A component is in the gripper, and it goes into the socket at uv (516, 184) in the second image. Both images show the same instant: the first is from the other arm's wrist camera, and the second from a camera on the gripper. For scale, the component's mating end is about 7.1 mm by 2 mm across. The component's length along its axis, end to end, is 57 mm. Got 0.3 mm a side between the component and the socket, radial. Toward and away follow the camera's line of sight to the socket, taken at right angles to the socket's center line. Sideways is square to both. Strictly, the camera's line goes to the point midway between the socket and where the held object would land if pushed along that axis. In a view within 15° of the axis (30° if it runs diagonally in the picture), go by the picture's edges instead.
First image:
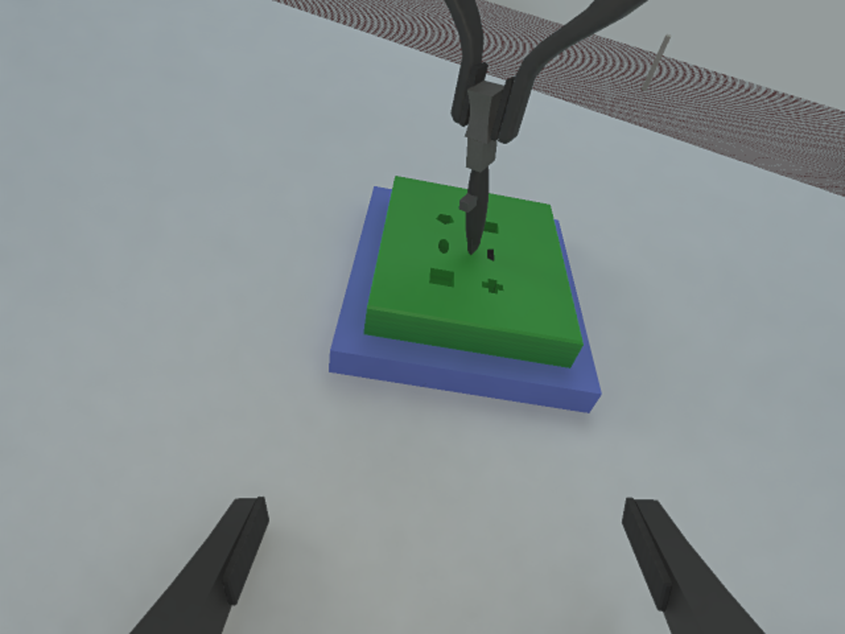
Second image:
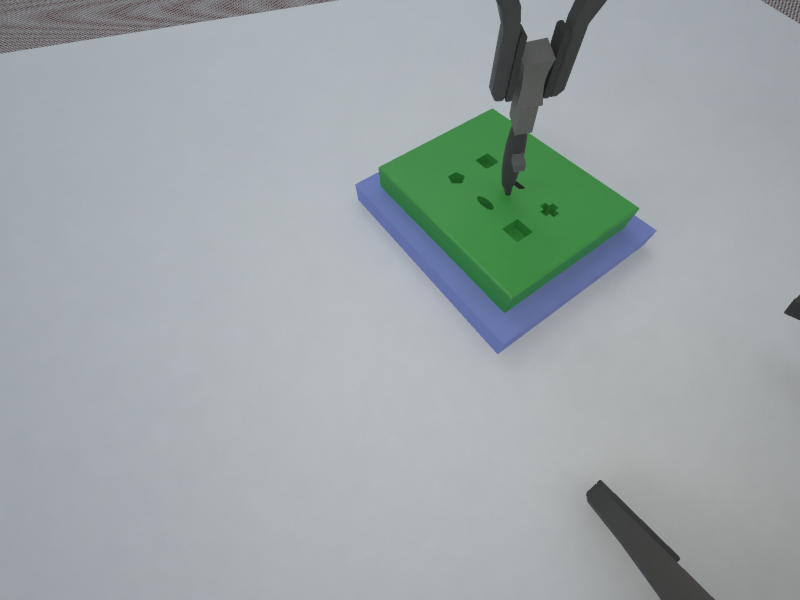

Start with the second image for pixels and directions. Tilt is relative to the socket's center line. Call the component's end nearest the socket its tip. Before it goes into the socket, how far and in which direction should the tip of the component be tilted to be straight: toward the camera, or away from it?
10° toward the camera
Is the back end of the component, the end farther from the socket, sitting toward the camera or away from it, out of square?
Toward the camera
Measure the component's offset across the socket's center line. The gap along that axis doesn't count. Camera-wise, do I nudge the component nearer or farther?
farther
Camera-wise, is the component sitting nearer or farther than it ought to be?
nearer
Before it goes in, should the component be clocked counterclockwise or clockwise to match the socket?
counterclockwise
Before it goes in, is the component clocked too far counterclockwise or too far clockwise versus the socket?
clockwise
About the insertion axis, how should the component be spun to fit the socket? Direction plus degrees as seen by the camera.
CCW 31°
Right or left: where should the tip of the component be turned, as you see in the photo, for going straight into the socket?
left
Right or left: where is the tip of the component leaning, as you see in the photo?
right
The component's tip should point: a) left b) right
a
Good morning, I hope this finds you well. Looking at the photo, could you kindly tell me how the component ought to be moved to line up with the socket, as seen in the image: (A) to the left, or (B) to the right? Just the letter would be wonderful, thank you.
B
